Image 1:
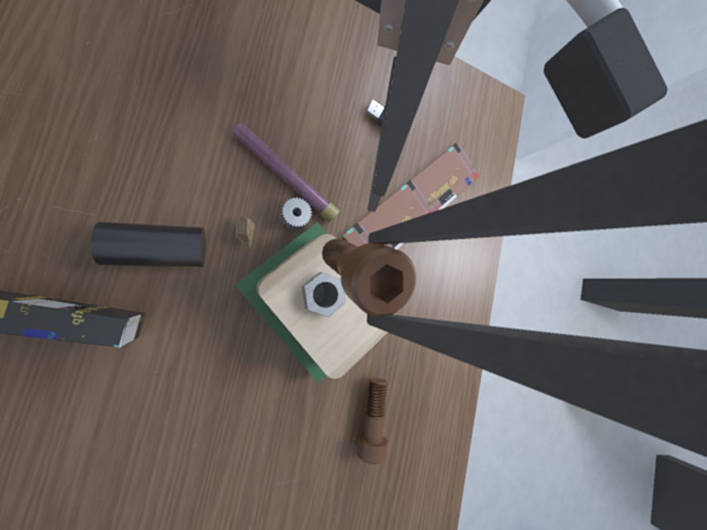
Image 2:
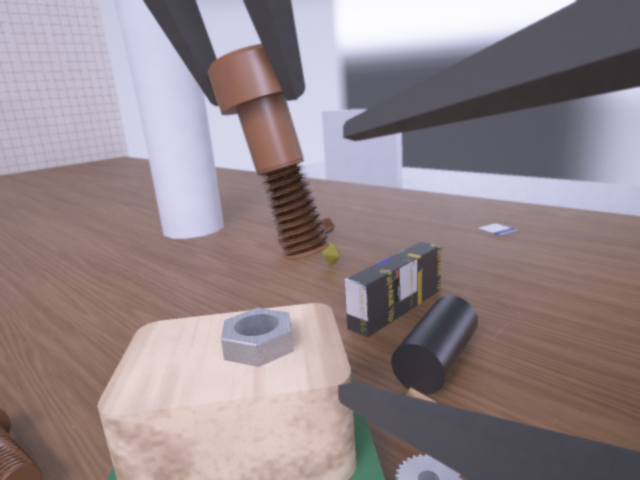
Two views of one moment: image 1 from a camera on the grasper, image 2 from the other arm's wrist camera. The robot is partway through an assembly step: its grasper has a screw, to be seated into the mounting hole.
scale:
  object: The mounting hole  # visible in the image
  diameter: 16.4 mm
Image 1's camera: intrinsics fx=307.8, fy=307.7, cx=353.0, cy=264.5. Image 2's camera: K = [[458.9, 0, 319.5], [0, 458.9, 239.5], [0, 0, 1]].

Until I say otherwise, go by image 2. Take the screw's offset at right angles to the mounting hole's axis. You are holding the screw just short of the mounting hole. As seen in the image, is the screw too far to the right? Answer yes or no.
Yes

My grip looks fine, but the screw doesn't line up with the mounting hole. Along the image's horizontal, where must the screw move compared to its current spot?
To the left of it.

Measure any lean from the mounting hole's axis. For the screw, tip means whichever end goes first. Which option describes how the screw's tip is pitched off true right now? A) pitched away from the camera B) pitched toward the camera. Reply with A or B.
B

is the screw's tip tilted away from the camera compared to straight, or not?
no

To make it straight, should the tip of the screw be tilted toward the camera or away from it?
The tip should be tilted 9° away from the camera.

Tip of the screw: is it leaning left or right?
Right.

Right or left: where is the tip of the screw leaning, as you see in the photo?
right

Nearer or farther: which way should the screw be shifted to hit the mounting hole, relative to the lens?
Farther
